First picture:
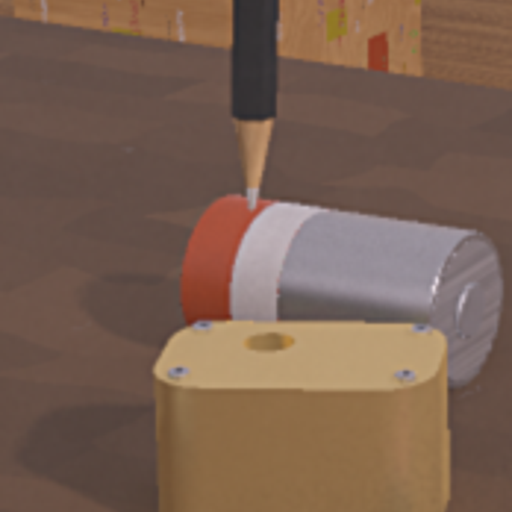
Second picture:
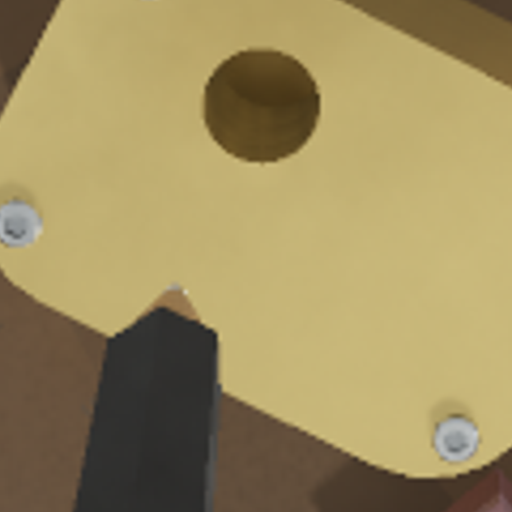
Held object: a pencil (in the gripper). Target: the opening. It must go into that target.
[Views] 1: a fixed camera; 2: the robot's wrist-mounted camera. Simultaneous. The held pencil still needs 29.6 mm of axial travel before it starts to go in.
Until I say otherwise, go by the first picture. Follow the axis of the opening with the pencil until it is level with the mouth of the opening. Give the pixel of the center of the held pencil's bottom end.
[255, 358]
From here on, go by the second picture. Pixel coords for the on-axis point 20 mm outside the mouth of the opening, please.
[247, 163]
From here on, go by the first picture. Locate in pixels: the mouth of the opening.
[268, 342]
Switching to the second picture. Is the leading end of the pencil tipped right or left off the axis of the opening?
Left
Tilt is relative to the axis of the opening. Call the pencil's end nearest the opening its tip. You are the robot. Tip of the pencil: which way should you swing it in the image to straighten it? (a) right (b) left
a
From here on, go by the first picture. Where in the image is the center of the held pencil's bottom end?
[251, 209]
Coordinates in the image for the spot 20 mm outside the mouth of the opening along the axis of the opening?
[266, 242]
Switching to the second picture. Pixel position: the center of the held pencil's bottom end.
[174, 289]
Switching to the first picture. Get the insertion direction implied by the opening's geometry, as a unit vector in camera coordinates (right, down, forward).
[0.00, 0.98, 0.19]
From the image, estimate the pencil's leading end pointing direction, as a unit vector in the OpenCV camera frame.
[-0.04, 0.98, 0.18]
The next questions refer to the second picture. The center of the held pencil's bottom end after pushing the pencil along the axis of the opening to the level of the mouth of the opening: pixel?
[204, 189]
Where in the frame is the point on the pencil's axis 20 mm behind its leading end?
[163, 374]
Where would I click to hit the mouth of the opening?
[261, 105]
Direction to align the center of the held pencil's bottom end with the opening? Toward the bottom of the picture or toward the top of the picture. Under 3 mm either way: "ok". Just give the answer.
Up
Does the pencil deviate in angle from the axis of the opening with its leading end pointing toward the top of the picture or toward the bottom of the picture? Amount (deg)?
0 deg
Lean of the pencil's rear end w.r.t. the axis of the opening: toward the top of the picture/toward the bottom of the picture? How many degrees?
0 deg
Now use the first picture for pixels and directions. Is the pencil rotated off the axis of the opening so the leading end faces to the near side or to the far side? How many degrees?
1 deg to the near side
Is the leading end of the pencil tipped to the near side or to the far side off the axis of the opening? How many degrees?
1 deg to the near side
